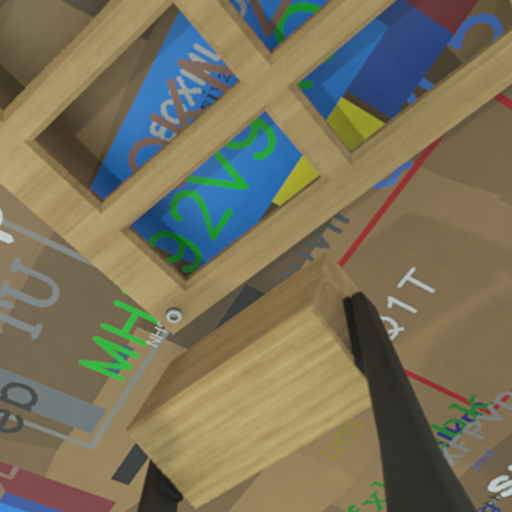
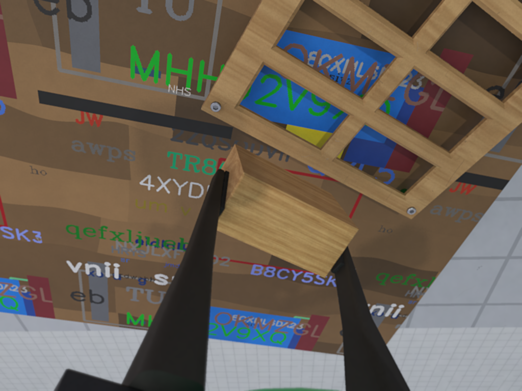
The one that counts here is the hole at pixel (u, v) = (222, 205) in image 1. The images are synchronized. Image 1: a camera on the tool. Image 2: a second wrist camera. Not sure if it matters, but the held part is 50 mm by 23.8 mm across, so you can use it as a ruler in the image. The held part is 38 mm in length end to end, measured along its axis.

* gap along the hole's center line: 43 mm
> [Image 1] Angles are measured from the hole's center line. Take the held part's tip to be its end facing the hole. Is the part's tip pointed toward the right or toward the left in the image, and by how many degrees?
Toward the right, 12°
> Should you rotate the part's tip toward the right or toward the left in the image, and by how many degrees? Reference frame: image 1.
Toward the left, 12°
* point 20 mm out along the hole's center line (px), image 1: (224, 240)
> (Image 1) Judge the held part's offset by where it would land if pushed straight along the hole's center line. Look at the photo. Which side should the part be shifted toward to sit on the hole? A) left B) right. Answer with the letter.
A
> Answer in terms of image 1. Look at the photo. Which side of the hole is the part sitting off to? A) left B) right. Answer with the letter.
B
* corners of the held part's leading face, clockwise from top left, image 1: (175, 360), (327, 252), (384, 326), (229, 424)
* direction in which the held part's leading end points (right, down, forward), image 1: [0.21, -0.41, 0.89]
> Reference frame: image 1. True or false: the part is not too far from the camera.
False
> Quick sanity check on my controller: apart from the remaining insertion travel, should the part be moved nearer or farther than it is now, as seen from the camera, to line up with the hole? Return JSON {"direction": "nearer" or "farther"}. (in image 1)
{"direction": "nearer"}
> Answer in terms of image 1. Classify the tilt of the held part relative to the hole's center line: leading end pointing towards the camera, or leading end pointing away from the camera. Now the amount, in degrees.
away, 15 degrees
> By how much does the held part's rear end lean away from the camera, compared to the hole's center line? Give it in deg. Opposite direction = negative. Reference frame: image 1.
-15
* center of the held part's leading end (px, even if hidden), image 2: (271, 191)
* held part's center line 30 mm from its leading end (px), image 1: (254, 398)
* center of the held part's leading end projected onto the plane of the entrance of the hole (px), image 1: (264, 256)
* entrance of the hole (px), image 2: (294, 112)
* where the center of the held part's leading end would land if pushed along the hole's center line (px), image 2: (270, 140)
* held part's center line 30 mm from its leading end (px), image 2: (283, 220)
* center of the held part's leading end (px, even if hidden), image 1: (275, 344)
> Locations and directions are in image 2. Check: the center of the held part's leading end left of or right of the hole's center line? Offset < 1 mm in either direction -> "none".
left
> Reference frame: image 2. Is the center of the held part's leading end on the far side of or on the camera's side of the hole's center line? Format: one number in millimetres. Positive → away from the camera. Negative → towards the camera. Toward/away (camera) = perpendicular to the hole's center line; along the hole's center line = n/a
16
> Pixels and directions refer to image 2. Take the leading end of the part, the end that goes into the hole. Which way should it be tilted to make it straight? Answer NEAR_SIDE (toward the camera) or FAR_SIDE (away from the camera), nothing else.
NEAR_SIDE
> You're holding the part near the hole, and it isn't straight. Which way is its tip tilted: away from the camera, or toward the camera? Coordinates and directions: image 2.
away
